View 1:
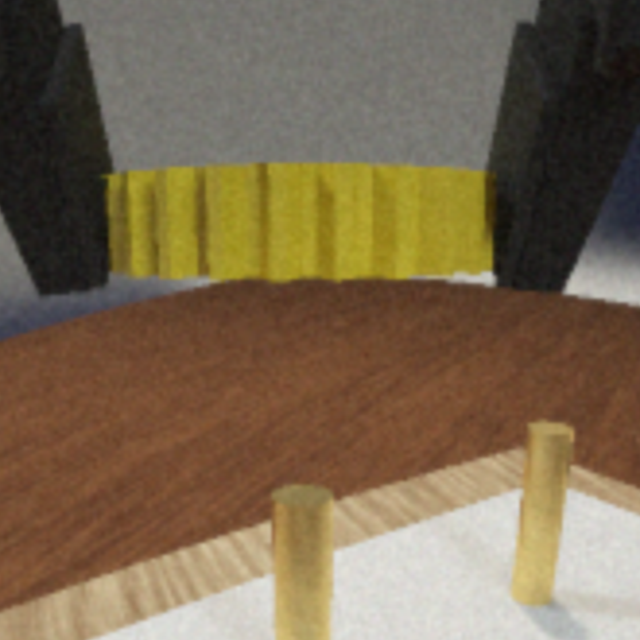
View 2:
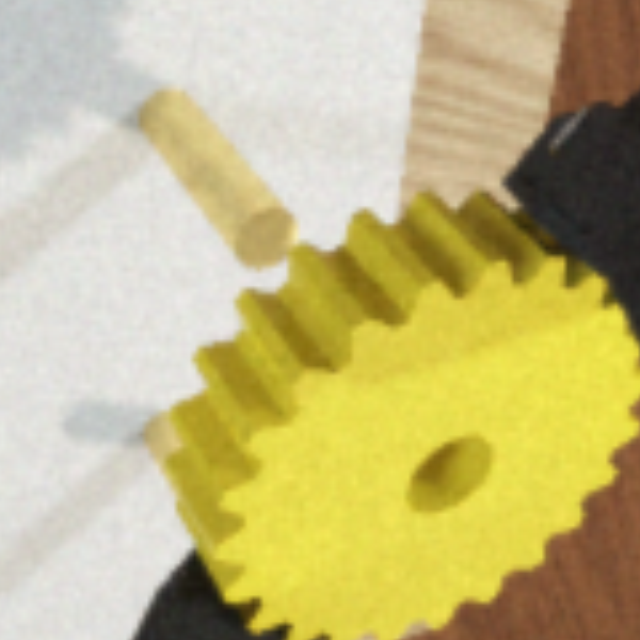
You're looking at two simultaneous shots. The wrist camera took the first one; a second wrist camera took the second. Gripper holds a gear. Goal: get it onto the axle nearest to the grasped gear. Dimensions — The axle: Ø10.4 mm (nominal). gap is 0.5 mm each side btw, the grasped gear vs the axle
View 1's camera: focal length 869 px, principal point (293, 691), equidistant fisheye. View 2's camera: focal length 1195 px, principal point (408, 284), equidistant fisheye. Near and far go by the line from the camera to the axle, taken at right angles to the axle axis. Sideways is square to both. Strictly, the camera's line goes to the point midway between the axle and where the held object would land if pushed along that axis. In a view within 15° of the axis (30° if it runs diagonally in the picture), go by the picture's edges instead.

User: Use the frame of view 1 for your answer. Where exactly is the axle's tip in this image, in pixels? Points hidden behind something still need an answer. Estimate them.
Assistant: (302, 495)
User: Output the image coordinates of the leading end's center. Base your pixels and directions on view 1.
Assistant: (300, 259)
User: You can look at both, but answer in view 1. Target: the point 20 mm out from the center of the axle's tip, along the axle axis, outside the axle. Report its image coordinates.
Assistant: (302, 378)
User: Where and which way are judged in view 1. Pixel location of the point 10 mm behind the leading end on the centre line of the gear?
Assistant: (300, 194)
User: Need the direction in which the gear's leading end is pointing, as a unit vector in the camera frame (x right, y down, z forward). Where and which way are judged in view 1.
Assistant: [0.01, 0.83, 0.55]
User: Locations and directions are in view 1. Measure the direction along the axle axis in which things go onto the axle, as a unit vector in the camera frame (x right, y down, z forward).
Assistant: [0.01, 0.83, 0.55]
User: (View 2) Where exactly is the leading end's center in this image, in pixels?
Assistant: (387, 398)
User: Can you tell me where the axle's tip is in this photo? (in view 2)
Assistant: (267, 239)
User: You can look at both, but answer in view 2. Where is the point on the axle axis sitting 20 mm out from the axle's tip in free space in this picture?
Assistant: (330, 317)
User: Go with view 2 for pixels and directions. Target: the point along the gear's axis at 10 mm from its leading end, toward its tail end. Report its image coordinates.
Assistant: (431, 451)
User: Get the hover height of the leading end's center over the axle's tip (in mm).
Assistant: 39.4 mm
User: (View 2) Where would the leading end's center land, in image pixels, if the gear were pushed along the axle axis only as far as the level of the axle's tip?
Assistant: (252, 230)
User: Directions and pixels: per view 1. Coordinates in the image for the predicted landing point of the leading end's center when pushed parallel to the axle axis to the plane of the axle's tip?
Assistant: (302, 502)
